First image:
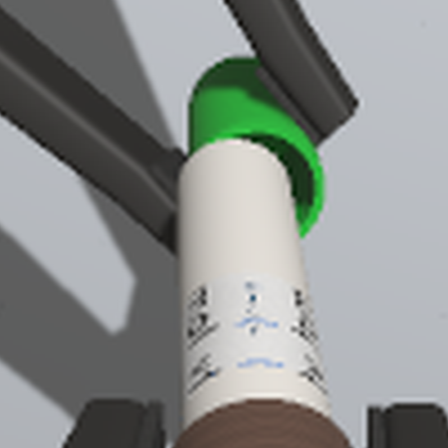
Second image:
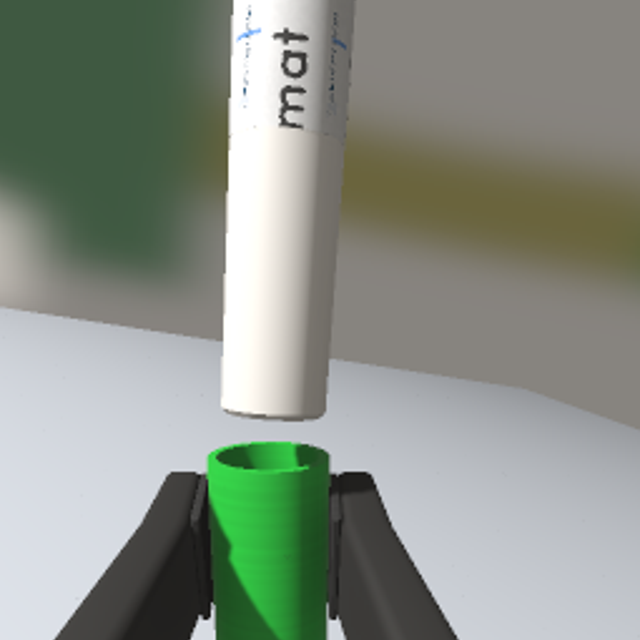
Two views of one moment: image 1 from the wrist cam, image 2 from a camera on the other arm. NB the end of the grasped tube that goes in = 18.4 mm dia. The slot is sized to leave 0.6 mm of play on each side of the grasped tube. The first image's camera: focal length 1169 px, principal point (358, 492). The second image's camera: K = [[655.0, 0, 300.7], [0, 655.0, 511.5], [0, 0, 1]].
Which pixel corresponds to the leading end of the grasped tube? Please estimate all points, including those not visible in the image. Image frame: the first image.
(233, 191)
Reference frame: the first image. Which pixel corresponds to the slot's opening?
(258, 190)
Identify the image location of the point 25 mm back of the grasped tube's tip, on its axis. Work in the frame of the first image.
(241, 266)
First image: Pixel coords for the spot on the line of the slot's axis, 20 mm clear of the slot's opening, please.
(265, 234)
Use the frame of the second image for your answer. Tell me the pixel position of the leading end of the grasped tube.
(273, 414)
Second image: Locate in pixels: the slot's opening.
(268, 455)
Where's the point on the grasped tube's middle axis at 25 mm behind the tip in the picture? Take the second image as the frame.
(281, 264)
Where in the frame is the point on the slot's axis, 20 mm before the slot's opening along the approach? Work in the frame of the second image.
(266, 347)
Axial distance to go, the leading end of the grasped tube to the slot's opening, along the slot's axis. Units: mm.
8.9 mm
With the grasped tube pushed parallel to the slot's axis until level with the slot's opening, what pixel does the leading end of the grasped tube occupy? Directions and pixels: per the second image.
(274, 463)
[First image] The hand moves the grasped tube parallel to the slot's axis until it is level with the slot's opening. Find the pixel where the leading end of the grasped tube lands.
(231, 172)
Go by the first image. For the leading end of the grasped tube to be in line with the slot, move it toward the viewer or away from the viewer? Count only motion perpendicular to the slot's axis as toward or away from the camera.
Away
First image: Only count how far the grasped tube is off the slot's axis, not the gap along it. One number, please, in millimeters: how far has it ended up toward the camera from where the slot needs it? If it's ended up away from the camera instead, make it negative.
+3.5 mm
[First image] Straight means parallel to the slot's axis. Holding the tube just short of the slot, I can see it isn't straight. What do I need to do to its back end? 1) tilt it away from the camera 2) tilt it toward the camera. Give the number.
2
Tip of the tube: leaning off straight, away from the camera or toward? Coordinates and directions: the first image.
Toward
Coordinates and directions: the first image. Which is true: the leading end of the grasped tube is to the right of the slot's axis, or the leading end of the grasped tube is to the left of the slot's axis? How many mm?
4.0 mm left
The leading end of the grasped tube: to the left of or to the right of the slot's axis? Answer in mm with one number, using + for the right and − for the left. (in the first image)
-4.0
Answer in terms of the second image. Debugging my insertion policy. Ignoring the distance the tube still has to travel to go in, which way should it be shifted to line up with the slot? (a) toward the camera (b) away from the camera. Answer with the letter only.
b
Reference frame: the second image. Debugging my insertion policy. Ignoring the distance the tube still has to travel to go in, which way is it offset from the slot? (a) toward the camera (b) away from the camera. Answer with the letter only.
a
